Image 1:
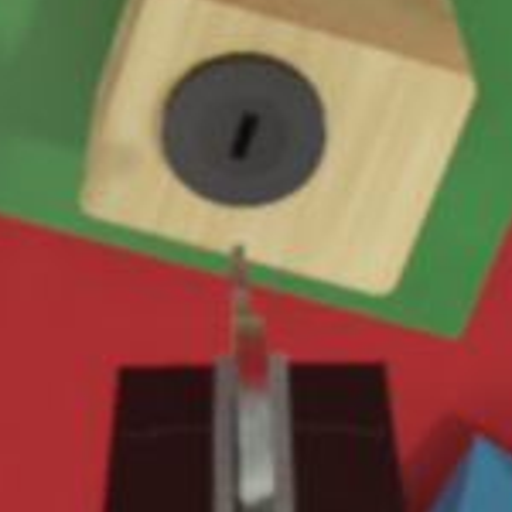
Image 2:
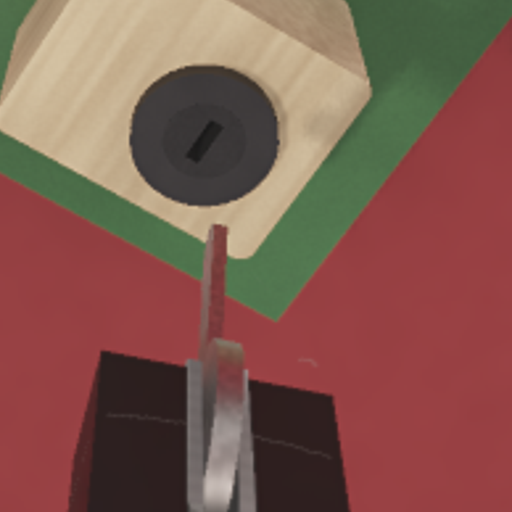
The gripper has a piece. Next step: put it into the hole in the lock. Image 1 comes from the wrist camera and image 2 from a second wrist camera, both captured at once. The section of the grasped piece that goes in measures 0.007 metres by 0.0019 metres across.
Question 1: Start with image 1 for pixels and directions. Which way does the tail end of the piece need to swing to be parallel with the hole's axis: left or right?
Left
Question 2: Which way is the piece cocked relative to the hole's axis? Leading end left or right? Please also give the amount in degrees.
2 degrees left
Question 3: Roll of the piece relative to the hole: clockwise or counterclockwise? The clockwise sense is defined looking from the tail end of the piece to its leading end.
Counterclockwise
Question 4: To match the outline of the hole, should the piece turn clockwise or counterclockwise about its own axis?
Clockwise
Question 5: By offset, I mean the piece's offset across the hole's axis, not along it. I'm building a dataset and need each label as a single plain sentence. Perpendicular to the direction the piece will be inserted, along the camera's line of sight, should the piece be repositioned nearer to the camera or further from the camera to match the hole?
It should be repositioned nearer to the camera.
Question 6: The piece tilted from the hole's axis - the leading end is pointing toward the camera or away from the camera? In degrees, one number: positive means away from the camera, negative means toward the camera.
6
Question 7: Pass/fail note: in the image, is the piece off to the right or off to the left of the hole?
Off to the left
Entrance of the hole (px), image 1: (244, 136)
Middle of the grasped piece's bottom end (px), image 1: (237, 252)
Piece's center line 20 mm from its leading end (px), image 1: (243, 339)
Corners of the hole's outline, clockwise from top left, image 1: (244, 111), (260, 116), (243, 161), (227, 157)
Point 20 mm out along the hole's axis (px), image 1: (245, 215)
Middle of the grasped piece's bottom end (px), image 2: (215, 231)
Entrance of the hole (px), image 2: (204, 141)
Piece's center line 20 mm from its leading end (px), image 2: (209, 330)
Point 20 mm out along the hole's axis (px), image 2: (206, 209)
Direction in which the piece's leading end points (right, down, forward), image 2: [0.05, -0.42, 0.91]
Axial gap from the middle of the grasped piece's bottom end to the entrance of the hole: 26.9 mm
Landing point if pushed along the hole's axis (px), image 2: (212, 137)
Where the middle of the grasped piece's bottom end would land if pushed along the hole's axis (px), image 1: (236, 142)
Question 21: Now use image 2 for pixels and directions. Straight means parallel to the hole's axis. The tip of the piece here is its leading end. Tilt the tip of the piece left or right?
Left
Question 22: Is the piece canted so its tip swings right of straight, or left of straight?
Right
